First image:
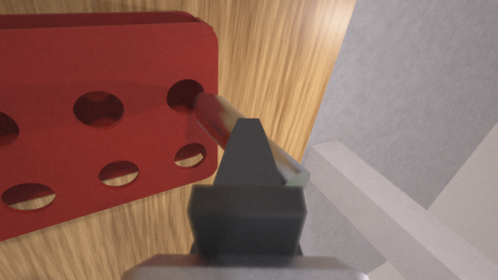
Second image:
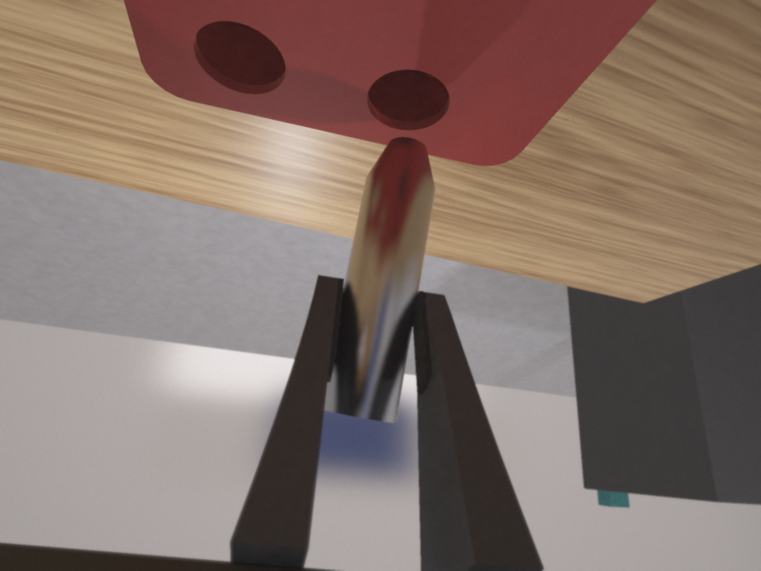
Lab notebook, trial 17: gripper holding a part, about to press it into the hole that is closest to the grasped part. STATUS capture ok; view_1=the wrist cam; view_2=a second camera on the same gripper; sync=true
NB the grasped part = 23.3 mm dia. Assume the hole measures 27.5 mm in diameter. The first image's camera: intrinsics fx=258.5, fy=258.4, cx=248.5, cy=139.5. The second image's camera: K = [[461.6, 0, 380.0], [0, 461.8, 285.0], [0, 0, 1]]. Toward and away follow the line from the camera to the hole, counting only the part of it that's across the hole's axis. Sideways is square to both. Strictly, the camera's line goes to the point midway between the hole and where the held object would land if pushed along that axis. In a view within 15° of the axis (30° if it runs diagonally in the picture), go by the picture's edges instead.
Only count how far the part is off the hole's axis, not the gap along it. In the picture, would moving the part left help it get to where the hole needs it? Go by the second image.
Yes

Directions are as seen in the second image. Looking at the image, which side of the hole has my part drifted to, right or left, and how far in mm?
Right, 1 mm

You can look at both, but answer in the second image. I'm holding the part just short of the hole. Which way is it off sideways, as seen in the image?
Right.

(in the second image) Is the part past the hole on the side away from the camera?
Yes

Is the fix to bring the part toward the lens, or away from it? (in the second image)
Toward the lens, 7 mm.

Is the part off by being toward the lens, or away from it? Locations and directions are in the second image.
Away from the lens, 7 mm.

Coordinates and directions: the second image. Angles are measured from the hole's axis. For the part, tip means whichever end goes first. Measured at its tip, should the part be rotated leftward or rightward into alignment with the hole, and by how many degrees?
Leftward, 7°

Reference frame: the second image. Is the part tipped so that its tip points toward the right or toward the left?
Its tip points toward the right.

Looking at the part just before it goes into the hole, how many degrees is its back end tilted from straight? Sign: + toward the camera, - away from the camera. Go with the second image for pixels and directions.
-8°

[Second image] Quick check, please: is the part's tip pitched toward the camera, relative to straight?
Yes
